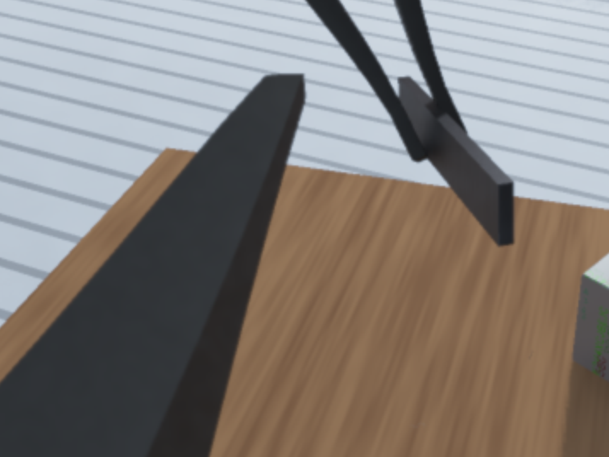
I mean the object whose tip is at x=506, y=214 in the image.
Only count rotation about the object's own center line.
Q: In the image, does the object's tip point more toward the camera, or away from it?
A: toward
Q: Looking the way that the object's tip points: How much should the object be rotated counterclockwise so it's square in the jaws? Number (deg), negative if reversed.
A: -23
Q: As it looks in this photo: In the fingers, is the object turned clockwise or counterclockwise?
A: clockwise
